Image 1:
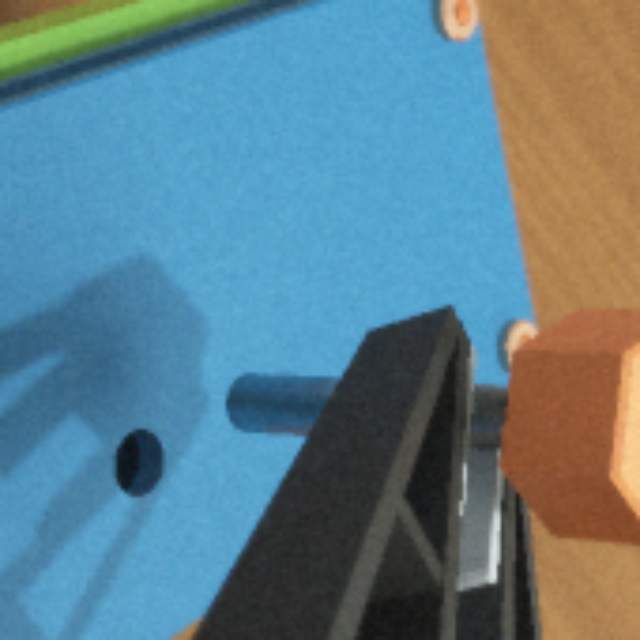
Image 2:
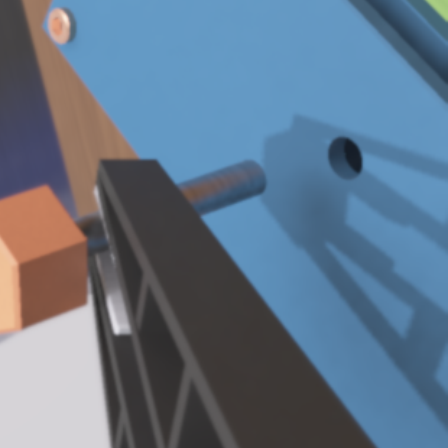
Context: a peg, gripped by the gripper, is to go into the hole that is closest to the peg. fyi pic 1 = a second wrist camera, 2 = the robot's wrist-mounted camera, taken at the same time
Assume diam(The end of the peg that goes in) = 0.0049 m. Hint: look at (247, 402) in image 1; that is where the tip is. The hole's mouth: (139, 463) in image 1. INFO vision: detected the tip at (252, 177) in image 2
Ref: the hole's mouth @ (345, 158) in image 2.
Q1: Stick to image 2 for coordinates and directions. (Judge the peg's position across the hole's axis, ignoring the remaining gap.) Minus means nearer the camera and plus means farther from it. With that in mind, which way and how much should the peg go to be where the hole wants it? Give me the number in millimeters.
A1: -5.7 mm

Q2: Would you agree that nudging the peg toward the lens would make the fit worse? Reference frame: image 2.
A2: No

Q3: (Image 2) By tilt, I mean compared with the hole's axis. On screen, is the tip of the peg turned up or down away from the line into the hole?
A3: up

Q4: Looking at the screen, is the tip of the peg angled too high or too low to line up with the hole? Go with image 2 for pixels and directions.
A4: Too high
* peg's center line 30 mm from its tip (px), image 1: (544, 420)
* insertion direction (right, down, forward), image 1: [-0.86, -0.02, 0.51]
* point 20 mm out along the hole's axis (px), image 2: (223, 194)
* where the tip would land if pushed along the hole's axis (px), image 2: (311, 160)
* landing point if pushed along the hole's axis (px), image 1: (157, 397)
